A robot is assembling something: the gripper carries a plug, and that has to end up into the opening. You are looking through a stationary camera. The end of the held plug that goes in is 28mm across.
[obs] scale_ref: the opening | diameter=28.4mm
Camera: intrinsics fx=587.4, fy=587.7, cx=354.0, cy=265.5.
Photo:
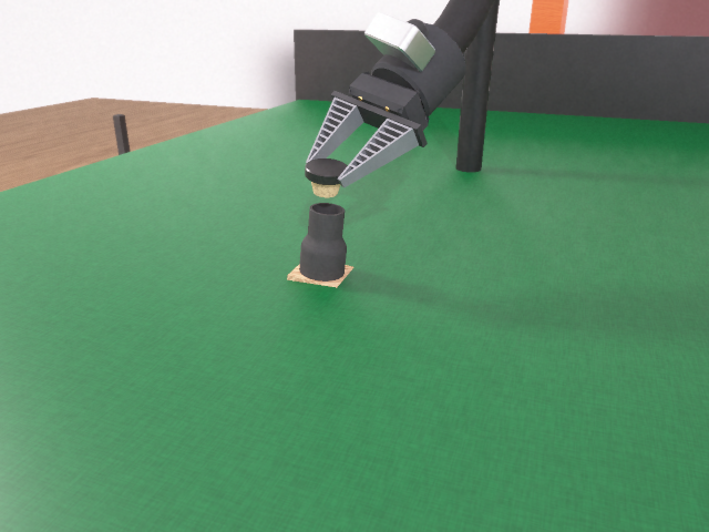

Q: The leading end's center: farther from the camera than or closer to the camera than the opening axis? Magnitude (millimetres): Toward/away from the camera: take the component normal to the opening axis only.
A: Can't tell exactly from this view: probably between 3 mm closer and 10 mm farther. A closer look or another angle would help.
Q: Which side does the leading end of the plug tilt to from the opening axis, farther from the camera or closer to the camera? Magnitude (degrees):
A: 7° farther
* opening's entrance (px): [327, 208]
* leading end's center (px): [325, 192]
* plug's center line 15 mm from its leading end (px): [326, 177]
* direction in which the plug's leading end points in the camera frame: [-0.08, 0.84, 0.54]
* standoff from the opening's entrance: 16 mm
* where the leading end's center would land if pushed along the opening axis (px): [324, 209]
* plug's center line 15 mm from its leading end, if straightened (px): [326, 176]
